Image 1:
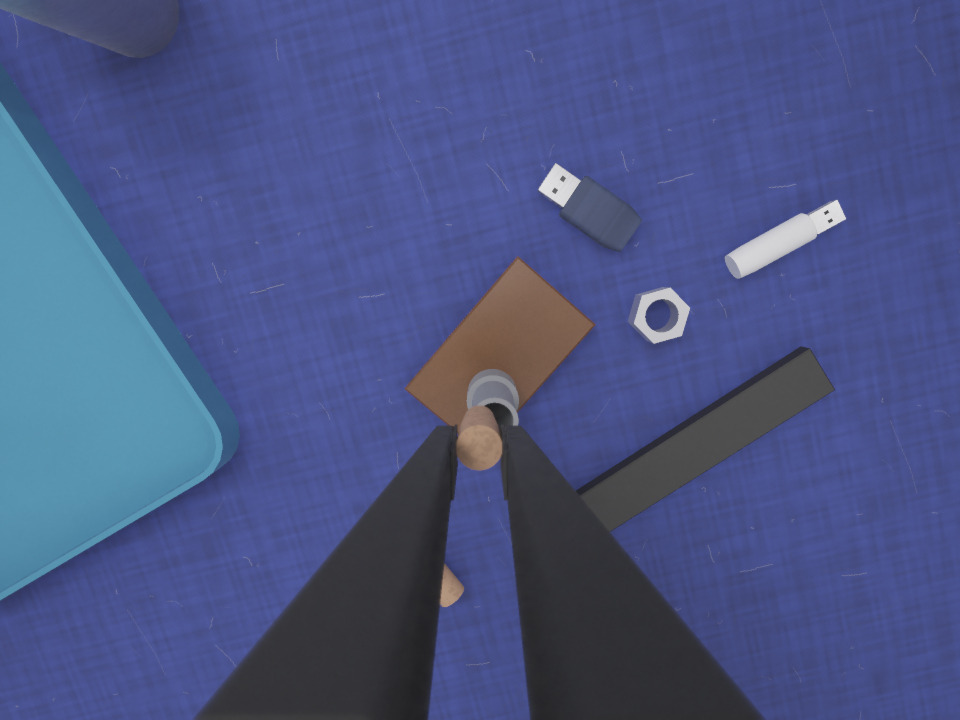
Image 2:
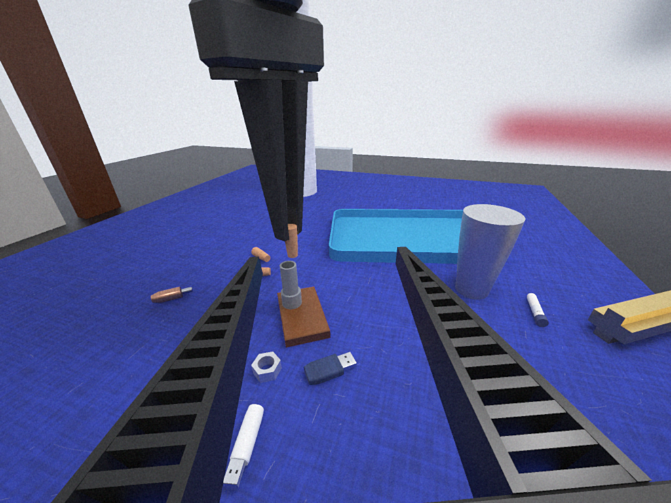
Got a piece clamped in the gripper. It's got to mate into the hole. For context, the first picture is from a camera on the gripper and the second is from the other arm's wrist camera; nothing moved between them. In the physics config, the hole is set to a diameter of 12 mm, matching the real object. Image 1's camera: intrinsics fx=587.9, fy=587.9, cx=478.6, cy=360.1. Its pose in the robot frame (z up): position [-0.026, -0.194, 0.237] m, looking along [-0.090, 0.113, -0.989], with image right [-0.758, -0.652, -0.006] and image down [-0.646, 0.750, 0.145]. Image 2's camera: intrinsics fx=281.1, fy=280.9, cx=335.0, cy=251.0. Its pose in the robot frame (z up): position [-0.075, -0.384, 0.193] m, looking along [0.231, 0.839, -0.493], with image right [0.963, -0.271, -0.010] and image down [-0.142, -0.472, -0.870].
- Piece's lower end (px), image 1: [479, 420]
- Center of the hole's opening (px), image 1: [494, 421]
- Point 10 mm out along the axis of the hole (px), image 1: [495, 429]
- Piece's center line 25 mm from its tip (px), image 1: [479, 443]
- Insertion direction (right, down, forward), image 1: [0.01, -0.14, 0.99]
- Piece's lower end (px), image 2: [292, 255]
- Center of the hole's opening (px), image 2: [287, 264]
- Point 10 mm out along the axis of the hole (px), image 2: [286, 255]
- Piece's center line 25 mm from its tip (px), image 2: [290, 230]
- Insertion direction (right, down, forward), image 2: [0.01, 0.87, 0.49]
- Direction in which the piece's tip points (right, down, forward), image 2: [0.01, 0.87, 0.50]
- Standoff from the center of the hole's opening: 8.5 mm
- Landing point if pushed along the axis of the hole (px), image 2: [293, 263]
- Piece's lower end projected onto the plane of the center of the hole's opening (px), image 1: [479, 413]
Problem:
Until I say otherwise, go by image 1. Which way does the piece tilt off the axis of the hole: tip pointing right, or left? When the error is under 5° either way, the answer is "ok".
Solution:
ok
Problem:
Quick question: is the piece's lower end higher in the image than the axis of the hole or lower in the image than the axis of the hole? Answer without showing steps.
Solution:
Higher
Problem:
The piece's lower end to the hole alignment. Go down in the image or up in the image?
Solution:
Down
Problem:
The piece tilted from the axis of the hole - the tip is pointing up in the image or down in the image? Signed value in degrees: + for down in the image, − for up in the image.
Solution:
0
